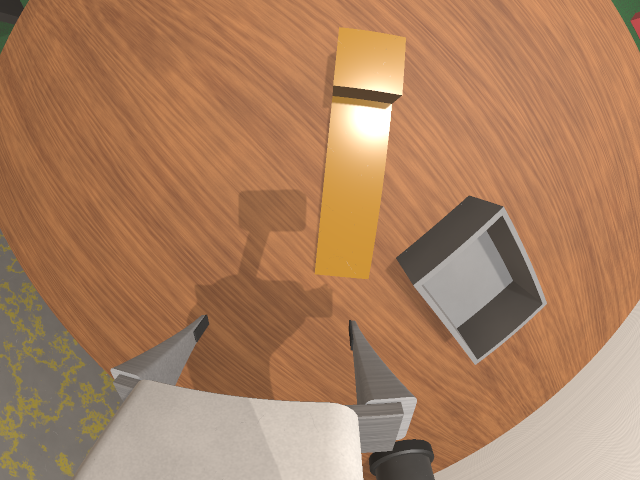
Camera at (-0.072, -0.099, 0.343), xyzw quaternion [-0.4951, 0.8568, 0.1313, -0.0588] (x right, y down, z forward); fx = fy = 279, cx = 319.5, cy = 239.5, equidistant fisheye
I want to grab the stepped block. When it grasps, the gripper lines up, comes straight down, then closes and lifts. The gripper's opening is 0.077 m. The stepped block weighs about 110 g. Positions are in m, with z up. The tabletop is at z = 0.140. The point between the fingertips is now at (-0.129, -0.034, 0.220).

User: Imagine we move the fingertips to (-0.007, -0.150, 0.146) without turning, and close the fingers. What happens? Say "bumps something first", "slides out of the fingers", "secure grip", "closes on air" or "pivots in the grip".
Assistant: secure grip
